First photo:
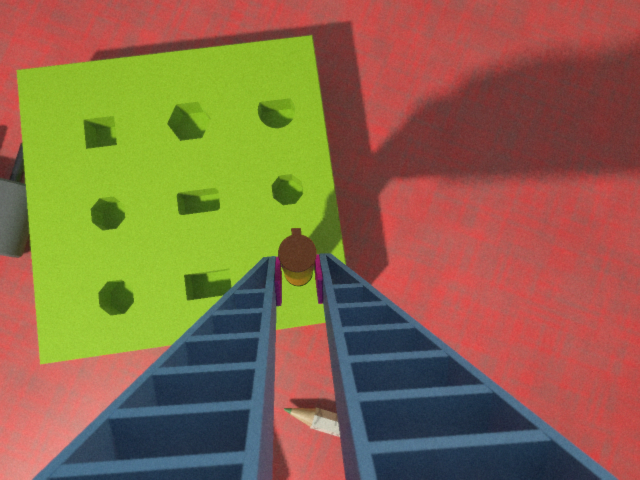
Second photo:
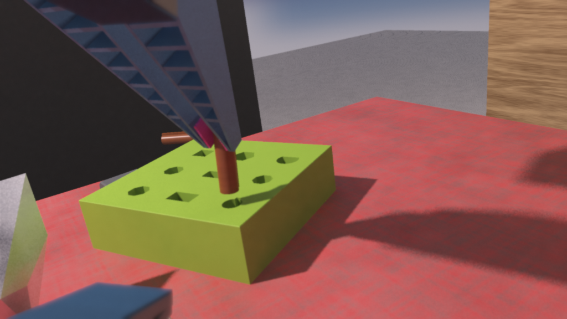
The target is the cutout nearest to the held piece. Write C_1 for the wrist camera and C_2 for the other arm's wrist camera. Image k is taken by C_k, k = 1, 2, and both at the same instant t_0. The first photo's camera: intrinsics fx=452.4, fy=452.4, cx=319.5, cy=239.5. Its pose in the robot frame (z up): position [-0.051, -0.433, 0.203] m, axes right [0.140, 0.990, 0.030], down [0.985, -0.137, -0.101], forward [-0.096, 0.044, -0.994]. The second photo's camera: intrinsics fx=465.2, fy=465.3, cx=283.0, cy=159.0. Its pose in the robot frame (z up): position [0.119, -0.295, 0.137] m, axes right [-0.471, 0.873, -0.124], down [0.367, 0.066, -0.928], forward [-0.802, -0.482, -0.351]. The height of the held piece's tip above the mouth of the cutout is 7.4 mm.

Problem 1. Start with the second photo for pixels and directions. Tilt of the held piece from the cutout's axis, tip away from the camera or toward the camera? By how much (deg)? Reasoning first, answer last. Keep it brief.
If it were straight, the held piece would be seen about 67° from end-on
It's seen about 69° from end-on
Its top leans 69 - 67 = 2° away from the camera, so its tip points toward the camera
So: 2° toward
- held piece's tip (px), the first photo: [298, 271]
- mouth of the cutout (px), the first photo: [298, 271]
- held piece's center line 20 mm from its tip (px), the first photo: [297, 264]
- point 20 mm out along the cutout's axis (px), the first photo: [297, 269]
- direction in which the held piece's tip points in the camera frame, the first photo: [-0.04, 0.17, 0.98]
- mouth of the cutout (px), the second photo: [231, 203]
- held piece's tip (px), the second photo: [229, 190]
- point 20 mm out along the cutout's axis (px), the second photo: [225, 168]
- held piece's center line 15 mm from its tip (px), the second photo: [226, 163]
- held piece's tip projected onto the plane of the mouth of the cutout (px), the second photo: [231, 203]
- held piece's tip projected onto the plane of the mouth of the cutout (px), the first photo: [298, 272]
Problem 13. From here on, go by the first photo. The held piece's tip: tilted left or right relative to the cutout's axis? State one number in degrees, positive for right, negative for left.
-1
